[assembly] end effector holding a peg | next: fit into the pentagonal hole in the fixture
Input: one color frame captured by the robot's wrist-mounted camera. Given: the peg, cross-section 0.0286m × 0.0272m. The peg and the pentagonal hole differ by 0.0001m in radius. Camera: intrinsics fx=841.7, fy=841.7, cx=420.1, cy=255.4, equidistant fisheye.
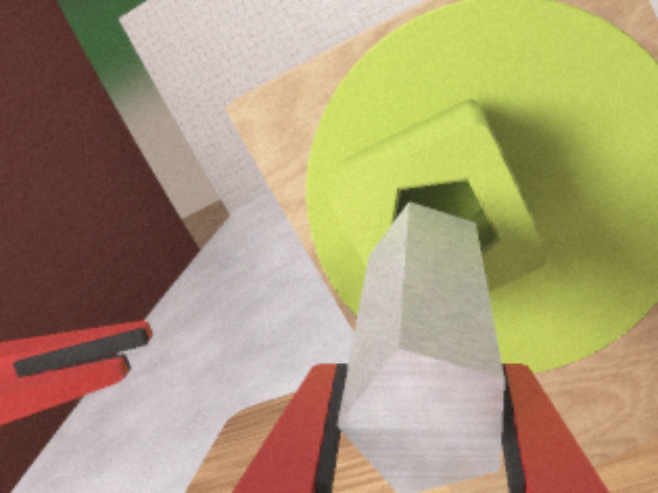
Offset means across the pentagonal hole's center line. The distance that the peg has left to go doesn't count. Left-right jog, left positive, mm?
-4 mm
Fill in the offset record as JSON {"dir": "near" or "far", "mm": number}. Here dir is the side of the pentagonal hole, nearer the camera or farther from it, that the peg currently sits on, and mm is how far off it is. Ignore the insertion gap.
{"dir": "far", "mm": 4}
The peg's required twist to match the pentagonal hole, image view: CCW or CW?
CCW
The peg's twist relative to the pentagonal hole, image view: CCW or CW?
CW
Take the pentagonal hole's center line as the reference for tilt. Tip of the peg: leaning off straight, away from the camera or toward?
Away
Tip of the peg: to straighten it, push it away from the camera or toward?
Toward
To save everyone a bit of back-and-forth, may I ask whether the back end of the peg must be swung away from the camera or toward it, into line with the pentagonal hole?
Away
